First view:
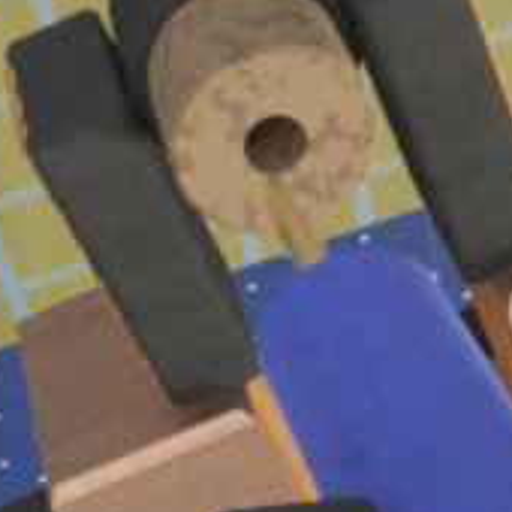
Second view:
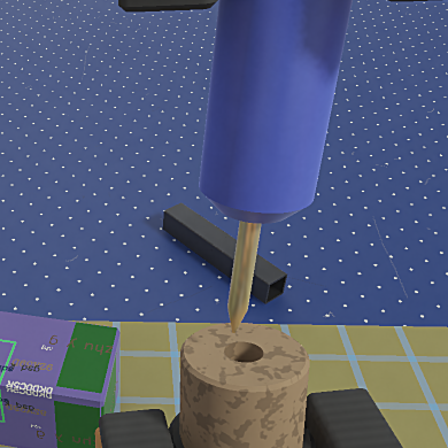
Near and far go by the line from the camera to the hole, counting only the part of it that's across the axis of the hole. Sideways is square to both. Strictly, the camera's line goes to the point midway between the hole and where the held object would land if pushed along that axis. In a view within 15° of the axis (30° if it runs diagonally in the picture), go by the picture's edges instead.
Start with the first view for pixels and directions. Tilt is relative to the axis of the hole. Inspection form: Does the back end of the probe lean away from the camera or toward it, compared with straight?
The back end leans 4.8° away from the camera.
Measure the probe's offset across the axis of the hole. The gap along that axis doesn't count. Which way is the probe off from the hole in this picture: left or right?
left
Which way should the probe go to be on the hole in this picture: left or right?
right
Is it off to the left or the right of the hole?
left
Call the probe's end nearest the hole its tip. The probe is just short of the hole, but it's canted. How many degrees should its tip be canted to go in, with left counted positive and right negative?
-4.3°
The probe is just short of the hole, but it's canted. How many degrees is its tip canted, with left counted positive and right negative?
+4.3°
